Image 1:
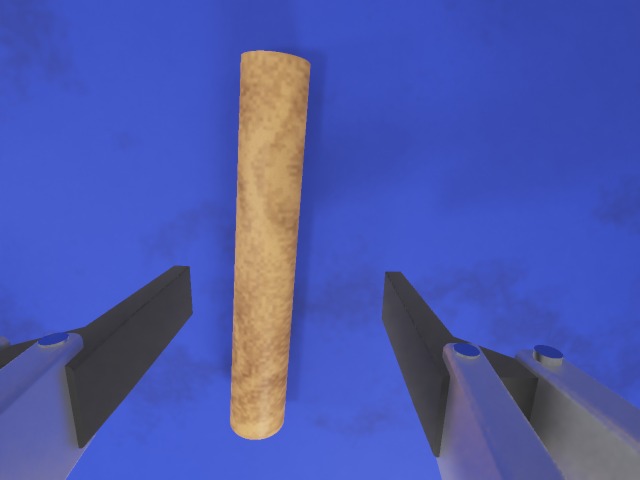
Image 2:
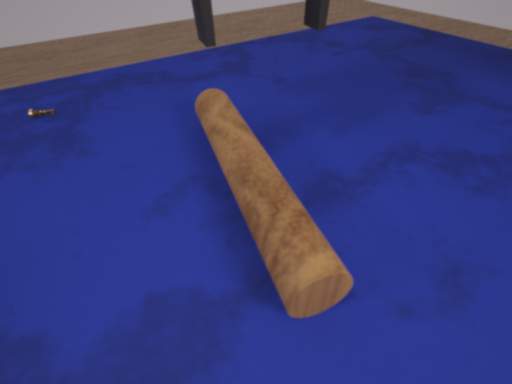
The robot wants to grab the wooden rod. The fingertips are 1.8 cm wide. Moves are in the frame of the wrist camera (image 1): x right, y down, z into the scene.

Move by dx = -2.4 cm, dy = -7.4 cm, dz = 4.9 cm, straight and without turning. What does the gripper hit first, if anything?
Nothing

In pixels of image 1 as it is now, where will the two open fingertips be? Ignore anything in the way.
(178, 120) and (313, 124)

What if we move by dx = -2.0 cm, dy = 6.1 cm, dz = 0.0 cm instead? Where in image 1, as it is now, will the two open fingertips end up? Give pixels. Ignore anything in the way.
(131, 471) and (323, 476)

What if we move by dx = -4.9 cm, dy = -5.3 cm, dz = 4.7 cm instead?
(125, 164) and (261, 168)
